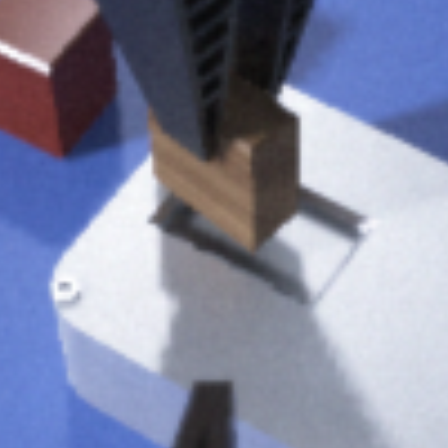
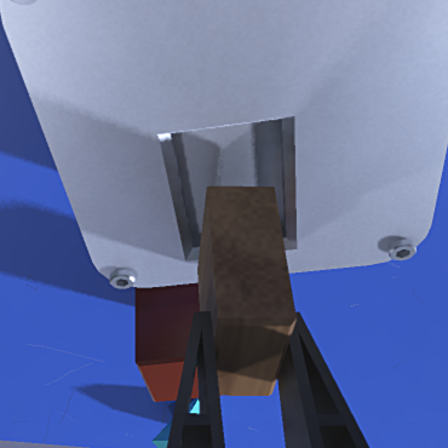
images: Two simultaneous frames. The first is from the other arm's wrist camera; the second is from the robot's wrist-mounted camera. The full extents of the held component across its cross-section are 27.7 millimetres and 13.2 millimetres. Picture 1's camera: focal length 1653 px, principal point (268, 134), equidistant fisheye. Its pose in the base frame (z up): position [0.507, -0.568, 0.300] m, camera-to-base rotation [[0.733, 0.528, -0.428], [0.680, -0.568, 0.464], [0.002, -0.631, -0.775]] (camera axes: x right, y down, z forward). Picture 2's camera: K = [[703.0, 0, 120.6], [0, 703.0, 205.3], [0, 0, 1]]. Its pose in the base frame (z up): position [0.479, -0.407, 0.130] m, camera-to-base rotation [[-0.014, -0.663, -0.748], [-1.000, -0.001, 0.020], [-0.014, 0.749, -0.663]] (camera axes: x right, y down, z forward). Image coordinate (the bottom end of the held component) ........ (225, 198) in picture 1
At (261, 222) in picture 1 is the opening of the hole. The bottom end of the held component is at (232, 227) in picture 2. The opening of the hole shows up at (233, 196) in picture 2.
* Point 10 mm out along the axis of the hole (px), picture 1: (261, 192)
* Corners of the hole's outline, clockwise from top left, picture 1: (216, 151), (364, 225), (309, 298), (159, 219)
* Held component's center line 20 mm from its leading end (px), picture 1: (223, 134)
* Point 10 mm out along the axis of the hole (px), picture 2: (238, 235)
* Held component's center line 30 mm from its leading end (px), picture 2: (246, 354)
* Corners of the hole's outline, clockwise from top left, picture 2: (170, 140), (283, 125), (287, 244), (193, 254)
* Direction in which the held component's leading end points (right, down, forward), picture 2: [0.02, -0.75, 0.66]
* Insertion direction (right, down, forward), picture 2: [0.01, -0.75, 0.66]
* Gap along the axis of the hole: 0.3 mm
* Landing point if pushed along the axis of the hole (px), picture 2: (232, 226)
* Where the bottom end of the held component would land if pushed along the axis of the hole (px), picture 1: (225, 199)

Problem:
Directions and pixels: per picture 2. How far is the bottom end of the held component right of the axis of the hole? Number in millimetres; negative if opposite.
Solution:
-1.0

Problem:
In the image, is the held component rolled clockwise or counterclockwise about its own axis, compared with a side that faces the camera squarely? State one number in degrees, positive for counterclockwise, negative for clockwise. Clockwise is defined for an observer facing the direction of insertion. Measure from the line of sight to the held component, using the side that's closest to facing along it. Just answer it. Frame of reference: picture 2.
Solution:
-10

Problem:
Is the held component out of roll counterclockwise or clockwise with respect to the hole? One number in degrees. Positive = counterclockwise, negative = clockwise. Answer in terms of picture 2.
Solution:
-10

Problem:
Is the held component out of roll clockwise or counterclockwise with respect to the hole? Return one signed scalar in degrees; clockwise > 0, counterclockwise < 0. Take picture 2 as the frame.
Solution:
+10

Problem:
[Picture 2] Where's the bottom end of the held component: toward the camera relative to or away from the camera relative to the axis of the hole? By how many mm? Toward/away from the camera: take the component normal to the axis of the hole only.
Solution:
Away, 9.3 mm

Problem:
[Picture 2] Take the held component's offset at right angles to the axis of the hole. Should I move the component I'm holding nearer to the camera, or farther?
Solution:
I should move it nearer.
